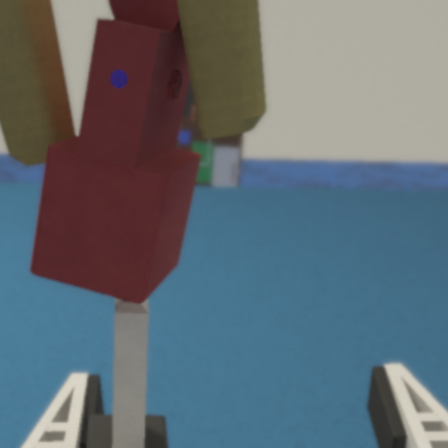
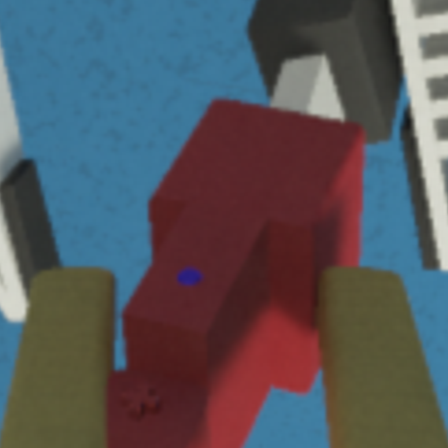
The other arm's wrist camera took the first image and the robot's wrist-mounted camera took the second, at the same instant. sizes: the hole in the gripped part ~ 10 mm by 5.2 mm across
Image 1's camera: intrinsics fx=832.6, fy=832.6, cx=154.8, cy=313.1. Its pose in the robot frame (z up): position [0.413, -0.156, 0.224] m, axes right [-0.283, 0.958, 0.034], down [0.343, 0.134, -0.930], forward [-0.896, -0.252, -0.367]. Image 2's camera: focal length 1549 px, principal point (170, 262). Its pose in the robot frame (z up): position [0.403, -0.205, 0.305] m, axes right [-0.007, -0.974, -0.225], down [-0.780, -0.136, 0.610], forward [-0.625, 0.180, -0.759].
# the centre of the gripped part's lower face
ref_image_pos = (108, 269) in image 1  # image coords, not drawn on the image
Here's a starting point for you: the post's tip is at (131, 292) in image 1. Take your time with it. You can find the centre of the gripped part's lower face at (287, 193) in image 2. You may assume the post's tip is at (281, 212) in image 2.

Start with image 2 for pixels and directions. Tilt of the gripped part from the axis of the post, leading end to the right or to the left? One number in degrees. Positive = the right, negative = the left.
+8
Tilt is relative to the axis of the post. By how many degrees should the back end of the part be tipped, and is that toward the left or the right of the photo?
8°, toward the right.
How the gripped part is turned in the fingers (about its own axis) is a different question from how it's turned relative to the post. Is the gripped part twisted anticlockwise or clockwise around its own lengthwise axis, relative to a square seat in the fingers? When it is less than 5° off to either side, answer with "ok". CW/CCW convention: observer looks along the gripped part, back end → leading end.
ok
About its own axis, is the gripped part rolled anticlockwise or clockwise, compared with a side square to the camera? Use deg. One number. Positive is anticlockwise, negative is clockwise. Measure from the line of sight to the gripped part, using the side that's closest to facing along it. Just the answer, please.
+22
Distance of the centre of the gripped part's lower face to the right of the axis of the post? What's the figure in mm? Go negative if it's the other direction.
0.0
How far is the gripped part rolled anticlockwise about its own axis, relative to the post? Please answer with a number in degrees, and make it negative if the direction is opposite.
-17
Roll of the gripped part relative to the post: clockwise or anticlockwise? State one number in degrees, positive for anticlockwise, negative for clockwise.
-17
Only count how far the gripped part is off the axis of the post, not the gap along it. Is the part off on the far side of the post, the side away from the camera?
No
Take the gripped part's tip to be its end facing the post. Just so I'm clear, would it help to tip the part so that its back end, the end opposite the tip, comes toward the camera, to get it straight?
Yes
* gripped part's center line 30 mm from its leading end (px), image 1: (153, 21)
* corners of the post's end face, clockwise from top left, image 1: (123, 284), (139, 284), (140, 302), (123, 302)
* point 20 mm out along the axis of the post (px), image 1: (135, 143)
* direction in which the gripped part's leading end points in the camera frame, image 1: [-0.19, 0.92, 0.35]
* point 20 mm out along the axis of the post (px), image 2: (242, 346)
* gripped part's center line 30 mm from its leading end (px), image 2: (167, 419)
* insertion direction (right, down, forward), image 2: [0.23, -0.61, 0.76]
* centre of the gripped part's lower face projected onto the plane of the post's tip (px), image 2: (296, 161)
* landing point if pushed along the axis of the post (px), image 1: (108, 307)
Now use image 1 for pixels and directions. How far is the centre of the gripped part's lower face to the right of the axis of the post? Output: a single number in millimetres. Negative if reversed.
-3.0
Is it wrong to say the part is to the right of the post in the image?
Yes
